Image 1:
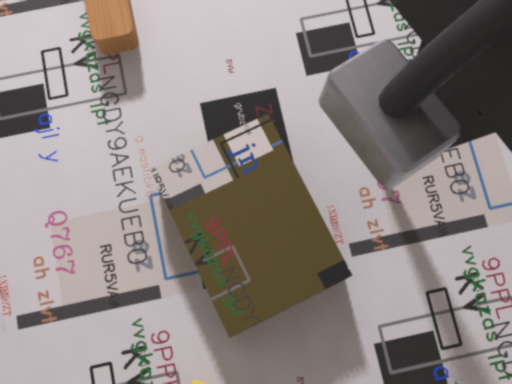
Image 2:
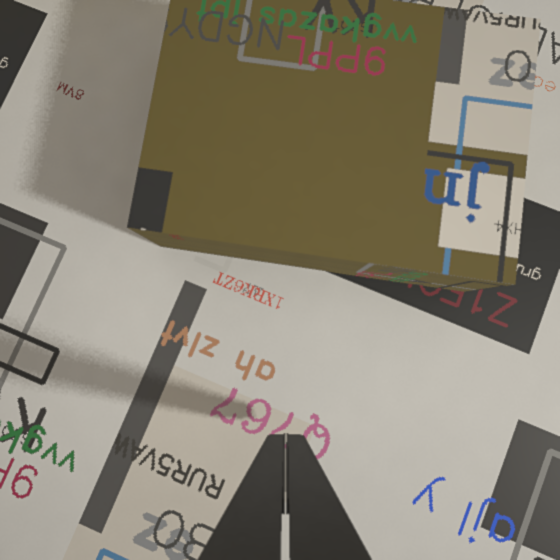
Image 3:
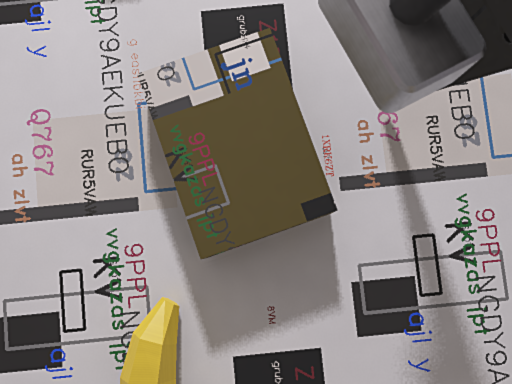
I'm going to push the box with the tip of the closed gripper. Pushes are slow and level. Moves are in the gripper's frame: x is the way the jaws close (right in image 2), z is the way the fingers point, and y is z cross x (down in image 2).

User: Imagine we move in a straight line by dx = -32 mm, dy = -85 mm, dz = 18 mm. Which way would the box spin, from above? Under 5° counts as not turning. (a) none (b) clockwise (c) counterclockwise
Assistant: b

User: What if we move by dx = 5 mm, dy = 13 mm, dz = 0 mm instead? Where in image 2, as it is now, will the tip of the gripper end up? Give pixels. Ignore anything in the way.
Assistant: (301, 478)
